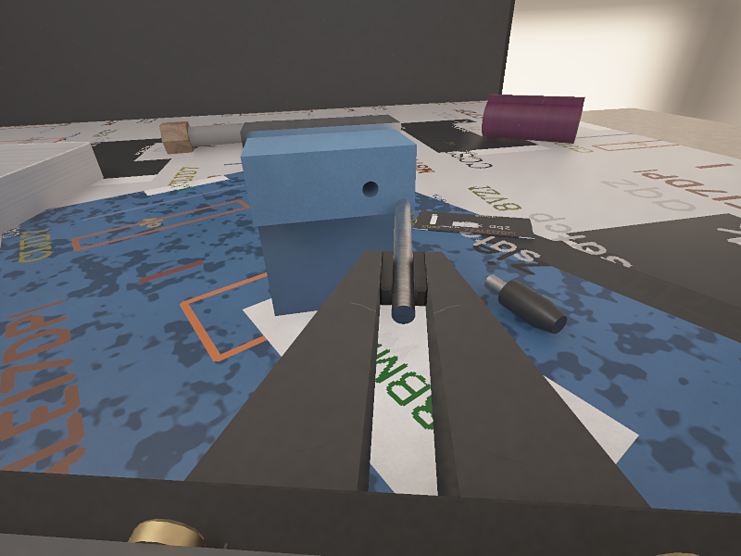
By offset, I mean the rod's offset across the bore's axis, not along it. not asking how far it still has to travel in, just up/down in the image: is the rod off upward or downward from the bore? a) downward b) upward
a
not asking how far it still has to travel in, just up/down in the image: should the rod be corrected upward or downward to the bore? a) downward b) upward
b
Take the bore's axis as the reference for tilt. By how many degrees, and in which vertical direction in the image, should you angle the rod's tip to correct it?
2° down
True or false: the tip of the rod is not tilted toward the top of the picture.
False
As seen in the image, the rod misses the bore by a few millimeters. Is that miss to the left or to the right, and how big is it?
To the right, 9 mm
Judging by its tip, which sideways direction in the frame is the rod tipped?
Right
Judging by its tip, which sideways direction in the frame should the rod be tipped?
Left
